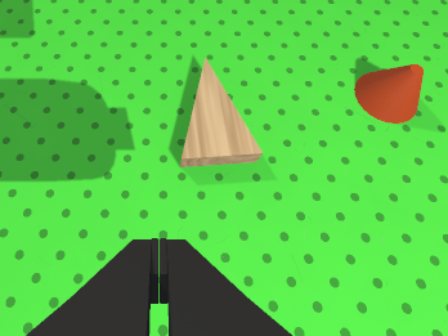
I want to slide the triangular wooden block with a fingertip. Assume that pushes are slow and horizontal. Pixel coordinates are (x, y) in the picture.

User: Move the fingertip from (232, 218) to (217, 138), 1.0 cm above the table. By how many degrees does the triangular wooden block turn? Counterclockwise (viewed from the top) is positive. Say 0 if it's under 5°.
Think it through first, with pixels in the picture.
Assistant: In the picture, it goes mostly up.
The center of mass is at (214, 124).
The push's line passes through the center of mass.
Pushing up, through the center of mass, slides it with almost no turn.
Answer: 0
